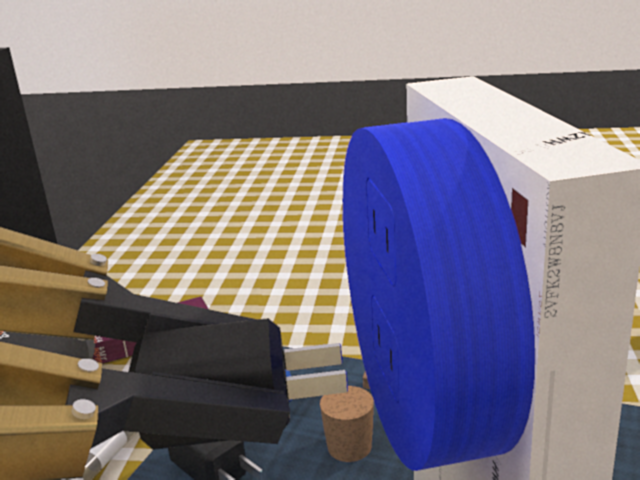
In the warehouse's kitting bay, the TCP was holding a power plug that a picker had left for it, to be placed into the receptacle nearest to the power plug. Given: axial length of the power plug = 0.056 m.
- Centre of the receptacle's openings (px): [384, 347]
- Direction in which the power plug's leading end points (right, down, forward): [0.99, -0.11, 0.04]
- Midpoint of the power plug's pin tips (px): [344, 366]
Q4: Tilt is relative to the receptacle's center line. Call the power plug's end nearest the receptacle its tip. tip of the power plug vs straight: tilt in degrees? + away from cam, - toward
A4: -5°
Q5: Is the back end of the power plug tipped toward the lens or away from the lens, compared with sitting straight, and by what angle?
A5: Away from the lens, 5°
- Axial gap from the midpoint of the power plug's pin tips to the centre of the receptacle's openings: 12.5 mm
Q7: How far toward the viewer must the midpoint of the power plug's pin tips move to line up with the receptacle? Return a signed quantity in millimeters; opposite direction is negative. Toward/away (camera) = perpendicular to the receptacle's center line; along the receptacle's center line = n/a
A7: -1.9
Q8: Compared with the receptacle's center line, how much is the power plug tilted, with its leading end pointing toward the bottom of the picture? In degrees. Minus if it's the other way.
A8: 3
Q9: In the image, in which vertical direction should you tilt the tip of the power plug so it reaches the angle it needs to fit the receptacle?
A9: Up
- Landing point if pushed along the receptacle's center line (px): [388, 359]
